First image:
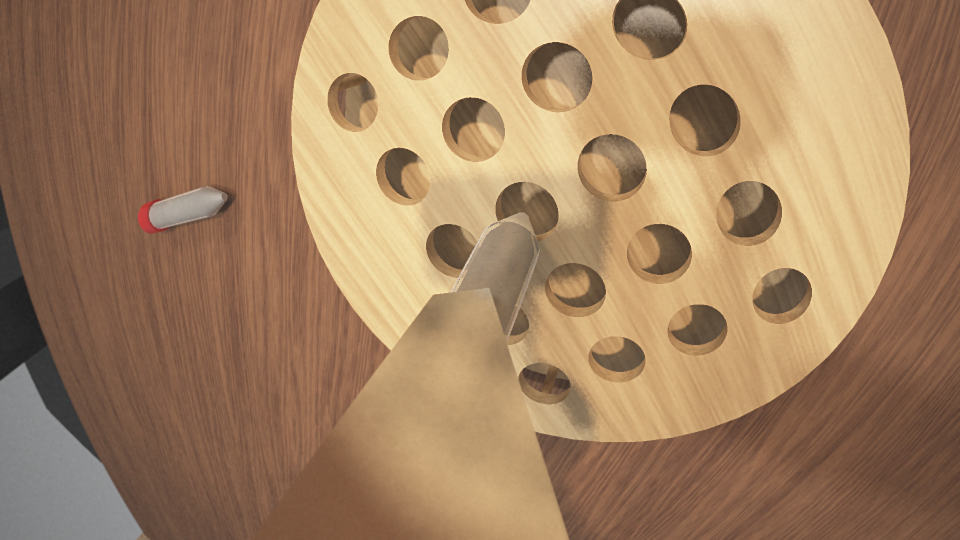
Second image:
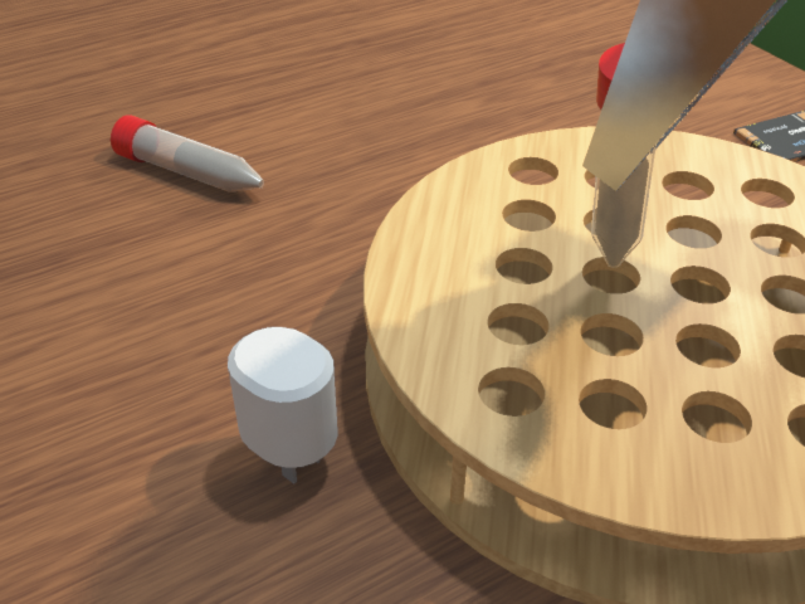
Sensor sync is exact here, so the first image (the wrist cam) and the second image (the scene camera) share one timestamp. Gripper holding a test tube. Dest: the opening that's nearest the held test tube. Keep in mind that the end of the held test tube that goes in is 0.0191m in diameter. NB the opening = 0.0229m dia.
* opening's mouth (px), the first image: (526, 212)
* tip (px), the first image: (522, 218)
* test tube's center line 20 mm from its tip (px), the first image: (507, 252)
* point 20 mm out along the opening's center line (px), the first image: (510, 235)
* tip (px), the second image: (613, 263)
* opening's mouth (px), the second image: (611, 274)
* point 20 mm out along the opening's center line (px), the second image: (619, 234)
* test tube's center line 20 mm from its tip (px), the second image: (617, 227)
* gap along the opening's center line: 6 mm
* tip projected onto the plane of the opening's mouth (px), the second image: (611, 274)
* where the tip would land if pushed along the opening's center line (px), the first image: (526, 212)
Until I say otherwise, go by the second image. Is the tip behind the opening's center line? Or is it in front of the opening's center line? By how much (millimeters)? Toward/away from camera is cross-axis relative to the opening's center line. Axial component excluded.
0 mm
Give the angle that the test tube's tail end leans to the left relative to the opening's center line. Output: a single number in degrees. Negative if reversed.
3.4
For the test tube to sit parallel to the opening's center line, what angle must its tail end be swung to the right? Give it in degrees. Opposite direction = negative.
3.4
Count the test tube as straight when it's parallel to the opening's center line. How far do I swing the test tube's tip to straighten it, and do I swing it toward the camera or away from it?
9.4°, toward the camera
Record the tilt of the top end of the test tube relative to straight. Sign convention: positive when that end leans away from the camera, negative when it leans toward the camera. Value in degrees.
-9.4°
